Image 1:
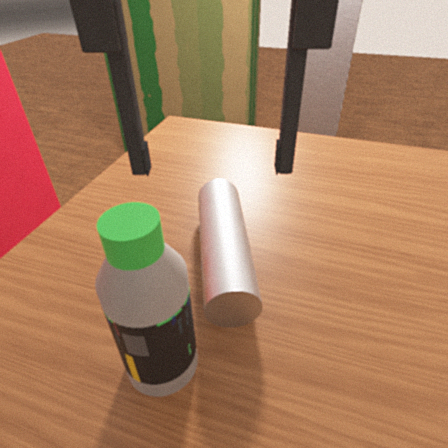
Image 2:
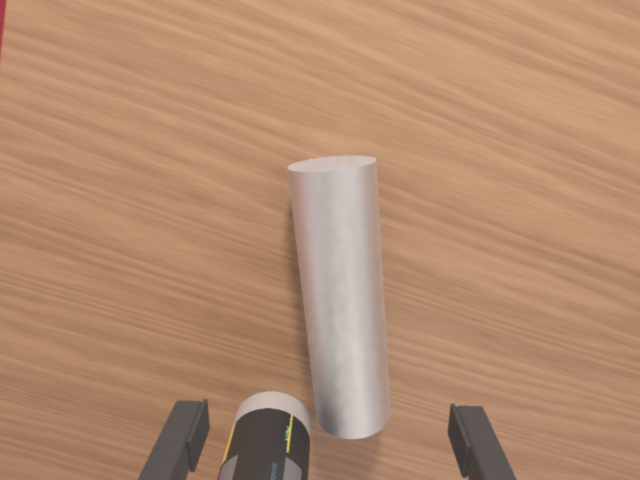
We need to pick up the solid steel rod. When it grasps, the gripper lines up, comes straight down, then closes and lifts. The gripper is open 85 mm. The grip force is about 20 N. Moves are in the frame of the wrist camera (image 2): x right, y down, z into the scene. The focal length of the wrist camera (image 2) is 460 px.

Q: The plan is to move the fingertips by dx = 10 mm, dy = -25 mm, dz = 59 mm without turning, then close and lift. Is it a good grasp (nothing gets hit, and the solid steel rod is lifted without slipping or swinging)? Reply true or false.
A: false

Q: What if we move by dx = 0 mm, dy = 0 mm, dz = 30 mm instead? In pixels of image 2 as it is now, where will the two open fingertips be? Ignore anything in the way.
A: (226, 386) and (428, 389)

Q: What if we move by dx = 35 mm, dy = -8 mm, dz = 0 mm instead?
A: (305, 391) and (546, 396)

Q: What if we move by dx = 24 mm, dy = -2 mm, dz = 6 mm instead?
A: (277, 401) and (510, 405)

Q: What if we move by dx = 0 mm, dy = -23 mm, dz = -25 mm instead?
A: (188, 368) and (472, 373)
